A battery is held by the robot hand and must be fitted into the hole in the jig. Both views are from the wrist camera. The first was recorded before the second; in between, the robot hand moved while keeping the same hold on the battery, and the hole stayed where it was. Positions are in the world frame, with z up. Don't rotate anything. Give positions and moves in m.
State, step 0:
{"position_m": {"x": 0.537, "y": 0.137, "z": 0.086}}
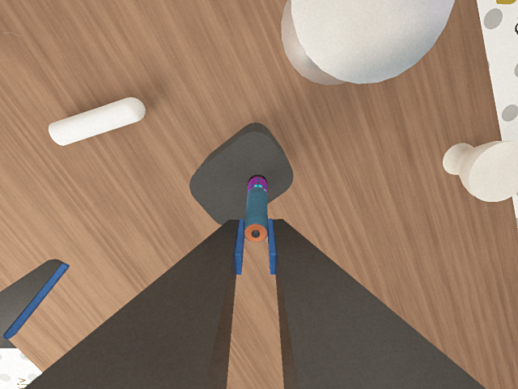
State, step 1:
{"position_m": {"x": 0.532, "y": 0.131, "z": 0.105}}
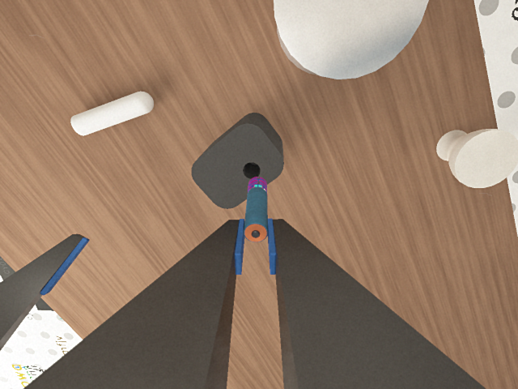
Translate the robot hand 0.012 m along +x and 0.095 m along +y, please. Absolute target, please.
{"x": 0.544, "y": 0.226, "z": 0.105}
